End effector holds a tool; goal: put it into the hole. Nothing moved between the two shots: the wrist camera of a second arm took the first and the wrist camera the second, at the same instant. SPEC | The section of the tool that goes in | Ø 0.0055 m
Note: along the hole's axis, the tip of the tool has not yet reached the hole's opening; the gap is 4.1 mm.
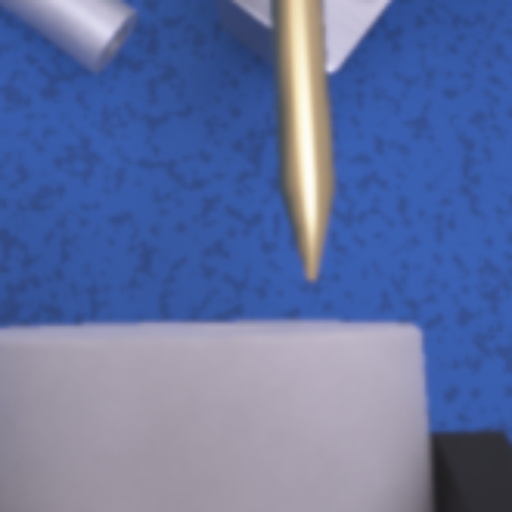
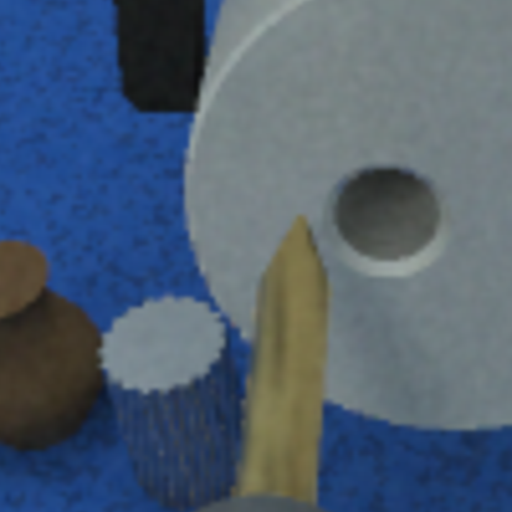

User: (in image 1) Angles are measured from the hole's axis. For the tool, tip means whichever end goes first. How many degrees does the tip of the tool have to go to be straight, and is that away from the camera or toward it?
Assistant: 9°, away from the camera
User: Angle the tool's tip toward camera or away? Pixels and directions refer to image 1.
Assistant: away
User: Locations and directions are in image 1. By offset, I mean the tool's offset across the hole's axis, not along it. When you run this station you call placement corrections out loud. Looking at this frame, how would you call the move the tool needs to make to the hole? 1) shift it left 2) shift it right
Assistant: 1
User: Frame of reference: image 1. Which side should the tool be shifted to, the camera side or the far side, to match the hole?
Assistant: The far side, 2.1 mm.
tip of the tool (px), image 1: (312, 279)
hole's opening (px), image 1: (243, 327)
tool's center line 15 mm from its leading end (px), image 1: (303, 120)
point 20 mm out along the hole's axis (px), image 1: (236, 110)
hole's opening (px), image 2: (386, 221)
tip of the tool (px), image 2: (301, 219)
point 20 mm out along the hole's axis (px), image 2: (380, 364)
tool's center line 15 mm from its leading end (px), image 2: (288, 354)
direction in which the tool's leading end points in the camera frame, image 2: [0.08, -0.51, 0.86]
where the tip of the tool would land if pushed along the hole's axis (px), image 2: (304, 193)
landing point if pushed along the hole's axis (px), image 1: (314, 326)
